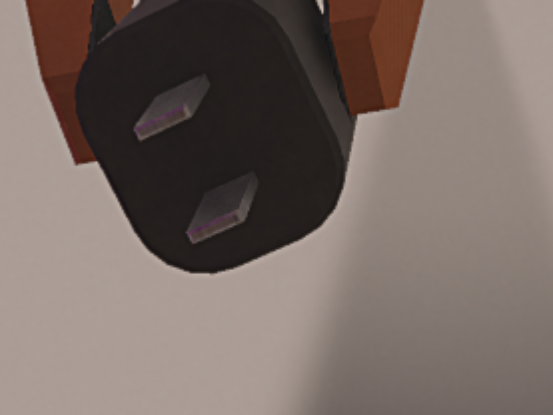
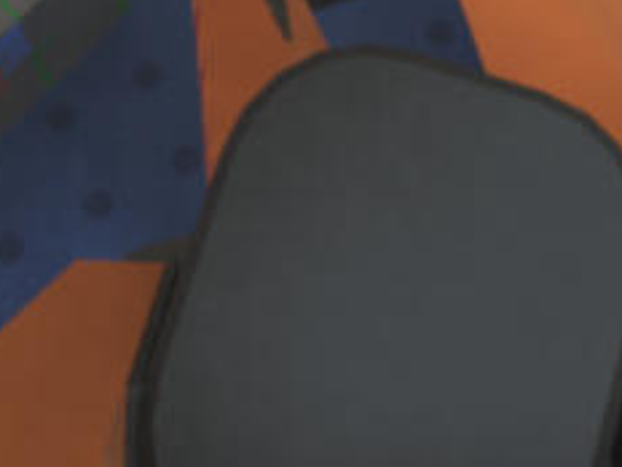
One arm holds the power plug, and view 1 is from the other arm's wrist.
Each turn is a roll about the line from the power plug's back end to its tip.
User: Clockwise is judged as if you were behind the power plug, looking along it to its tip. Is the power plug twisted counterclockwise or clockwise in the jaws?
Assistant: clockwise
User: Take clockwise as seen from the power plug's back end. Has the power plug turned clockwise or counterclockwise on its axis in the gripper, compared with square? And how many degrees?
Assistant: clockwise, 15°
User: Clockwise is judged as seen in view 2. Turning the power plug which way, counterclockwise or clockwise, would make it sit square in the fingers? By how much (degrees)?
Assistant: counterclockwise, 15°
